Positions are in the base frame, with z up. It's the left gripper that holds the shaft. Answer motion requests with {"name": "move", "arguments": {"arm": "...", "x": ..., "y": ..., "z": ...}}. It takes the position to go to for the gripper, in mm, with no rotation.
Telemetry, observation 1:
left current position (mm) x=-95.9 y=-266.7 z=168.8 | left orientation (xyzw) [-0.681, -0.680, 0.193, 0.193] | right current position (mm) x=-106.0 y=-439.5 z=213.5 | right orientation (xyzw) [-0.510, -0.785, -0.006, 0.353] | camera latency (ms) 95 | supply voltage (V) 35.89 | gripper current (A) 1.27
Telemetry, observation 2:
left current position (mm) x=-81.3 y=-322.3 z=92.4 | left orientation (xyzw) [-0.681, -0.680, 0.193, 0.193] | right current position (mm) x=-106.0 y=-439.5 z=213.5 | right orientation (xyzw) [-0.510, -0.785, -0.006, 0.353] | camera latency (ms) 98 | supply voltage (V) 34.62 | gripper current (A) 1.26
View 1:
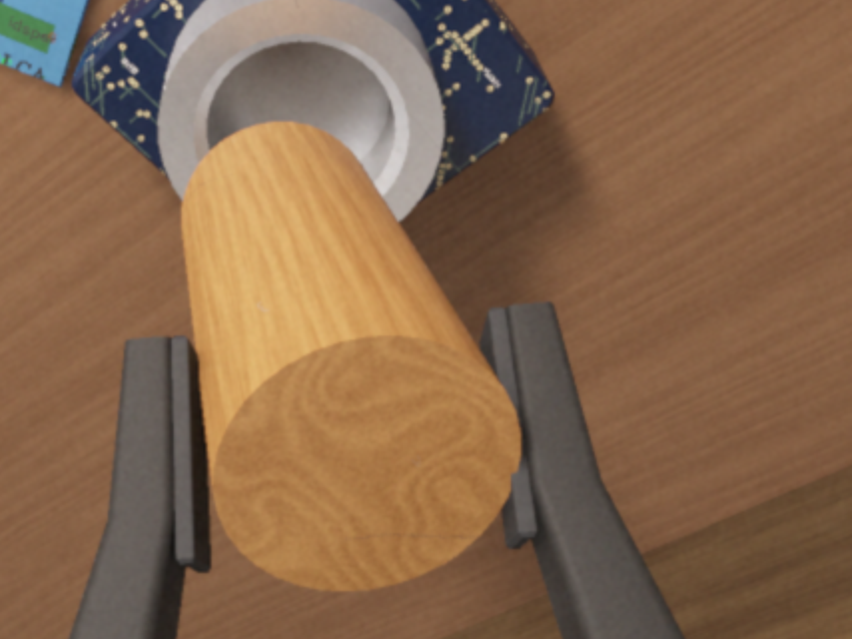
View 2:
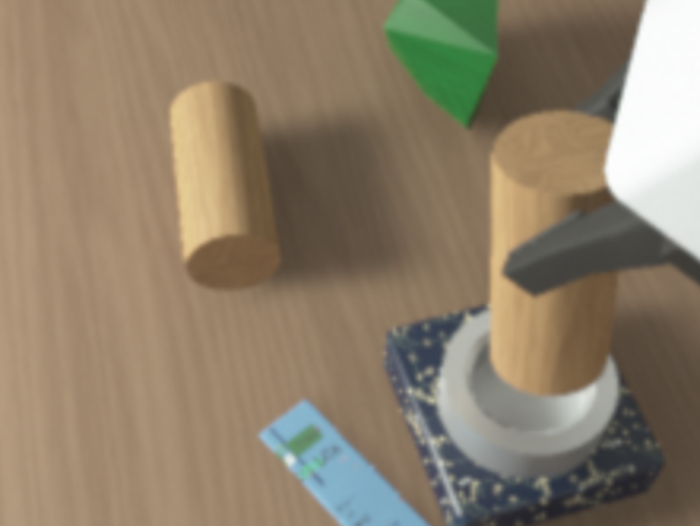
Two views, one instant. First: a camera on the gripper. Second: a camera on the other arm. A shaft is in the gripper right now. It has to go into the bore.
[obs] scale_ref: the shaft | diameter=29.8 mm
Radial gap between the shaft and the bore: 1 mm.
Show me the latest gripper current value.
1.26 A
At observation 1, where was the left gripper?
x=-95.9 y=-266.7 z=168.8
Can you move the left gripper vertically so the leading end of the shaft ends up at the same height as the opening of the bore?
{"name": "move", "arguments": {"arm": "left", "x": -81.3, "y": -322.3, "z": 72.7}}
